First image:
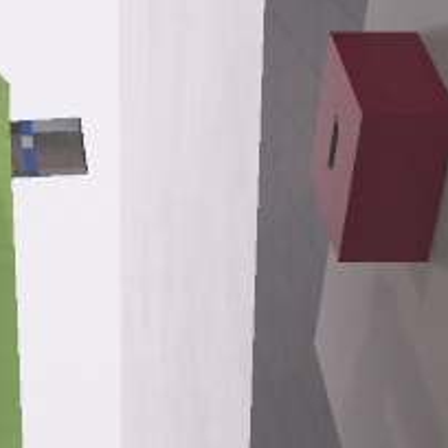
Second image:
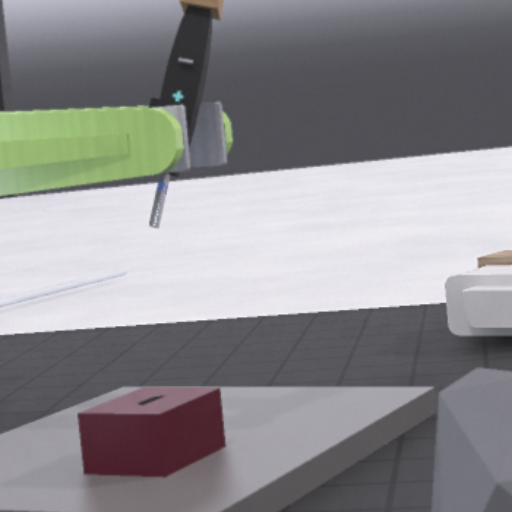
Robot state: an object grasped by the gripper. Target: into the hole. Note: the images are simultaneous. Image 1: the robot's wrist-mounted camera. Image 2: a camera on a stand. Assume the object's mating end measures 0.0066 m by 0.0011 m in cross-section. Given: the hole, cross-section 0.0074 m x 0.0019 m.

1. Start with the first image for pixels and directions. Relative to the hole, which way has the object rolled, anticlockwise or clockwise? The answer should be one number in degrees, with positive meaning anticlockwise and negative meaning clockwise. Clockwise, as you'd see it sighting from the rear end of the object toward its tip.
24

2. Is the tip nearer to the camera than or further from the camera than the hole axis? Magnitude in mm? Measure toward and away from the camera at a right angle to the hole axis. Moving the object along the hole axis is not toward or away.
3 mm further

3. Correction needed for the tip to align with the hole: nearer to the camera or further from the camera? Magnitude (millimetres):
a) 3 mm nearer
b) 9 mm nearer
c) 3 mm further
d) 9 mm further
a

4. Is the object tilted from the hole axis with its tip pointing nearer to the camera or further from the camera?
nearer

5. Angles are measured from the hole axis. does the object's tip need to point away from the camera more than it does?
yes
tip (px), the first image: [83, 147]
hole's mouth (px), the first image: [333, 145]
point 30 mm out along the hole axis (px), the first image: [56, 146]
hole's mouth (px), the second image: [150, 400]
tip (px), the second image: [153, 226]
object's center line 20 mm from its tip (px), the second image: [180, 101]
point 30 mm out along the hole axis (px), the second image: [130, 209]
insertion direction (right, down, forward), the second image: [0.10, 0.99, 0.08]
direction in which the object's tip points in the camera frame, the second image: [-0.21, 0.98, -0.02]
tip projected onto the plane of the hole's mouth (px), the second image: [170, 397]
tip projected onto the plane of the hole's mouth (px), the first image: [326, 146]

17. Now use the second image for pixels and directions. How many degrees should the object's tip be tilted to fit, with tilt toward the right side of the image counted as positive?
18°

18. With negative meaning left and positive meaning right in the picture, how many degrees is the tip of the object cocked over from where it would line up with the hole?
-18°
